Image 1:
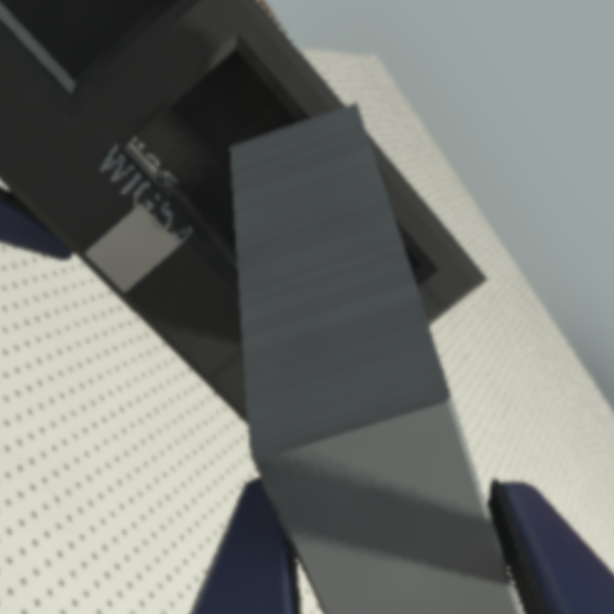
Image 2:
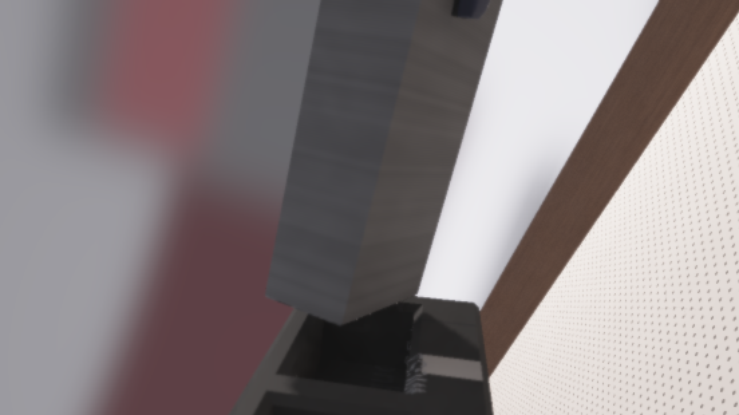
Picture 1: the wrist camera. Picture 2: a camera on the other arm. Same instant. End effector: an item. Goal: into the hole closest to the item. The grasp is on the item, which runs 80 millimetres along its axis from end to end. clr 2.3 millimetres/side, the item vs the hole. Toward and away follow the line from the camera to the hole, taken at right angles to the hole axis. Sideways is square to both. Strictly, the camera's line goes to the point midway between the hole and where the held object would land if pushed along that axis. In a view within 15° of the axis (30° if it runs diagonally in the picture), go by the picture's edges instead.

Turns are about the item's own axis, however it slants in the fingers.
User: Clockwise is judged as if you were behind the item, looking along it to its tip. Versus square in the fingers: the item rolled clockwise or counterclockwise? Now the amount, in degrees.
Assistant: counterclockwise, 22°

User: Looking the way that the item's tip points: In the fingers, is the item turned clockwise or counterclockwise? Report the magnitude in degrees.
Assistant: counterclockwise, 22°
